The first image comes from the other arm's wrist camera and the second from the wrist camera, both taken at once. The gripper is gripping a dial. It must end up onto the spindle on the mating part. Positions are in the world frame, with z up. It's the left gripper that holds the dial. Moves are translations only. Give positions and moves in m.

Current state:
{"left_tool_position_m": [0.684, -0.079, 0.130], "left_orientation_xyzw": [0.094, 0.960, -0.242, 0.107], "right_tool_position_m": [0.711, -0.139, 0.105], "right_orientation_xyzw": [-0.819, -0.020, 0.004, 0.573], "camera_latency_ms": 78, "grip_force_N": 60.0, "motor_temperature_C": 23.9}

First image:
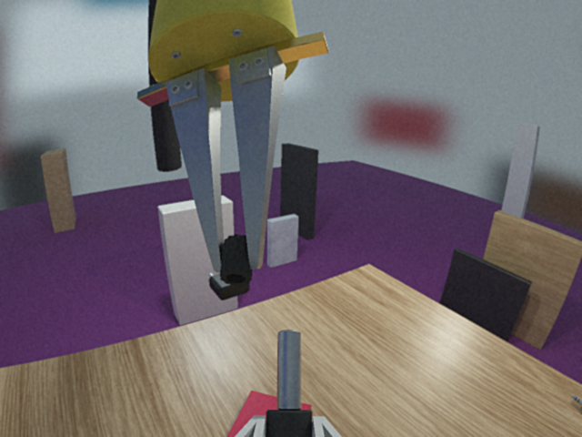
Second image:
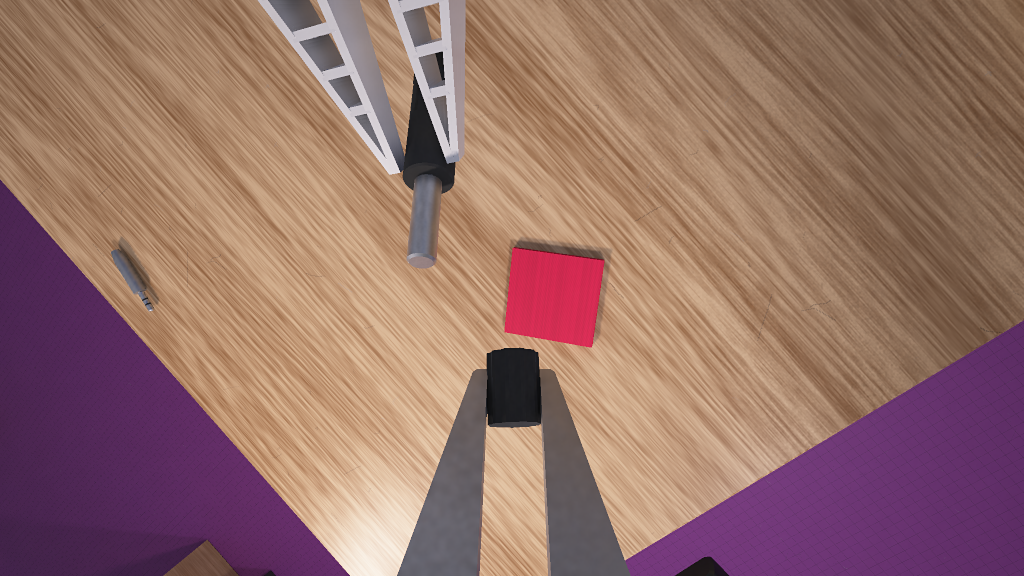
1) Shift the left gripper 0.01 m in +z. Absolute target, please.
[0.684, -0.079, 0.140]
